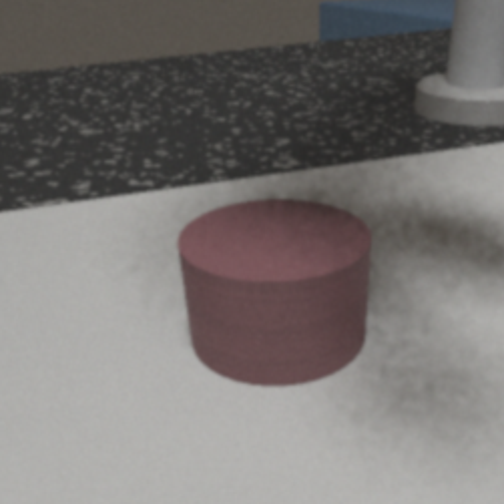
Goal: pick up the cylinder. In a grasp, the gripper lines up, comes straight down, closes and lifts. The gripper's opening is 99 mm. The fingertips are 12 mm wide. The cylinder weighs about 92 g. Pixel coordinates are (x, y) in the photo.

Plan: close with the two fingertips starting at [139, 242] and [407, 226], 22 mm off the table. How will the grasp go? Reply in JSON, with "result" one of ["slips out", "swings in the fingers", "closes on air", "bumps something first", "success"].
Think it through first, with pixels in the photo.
Way in: clear.
The fingers overlap it by 14 mm from their tips.
They meet a corner or a slope.
That's too steep for friction to hold.
Answer: {"result": "slips out"}
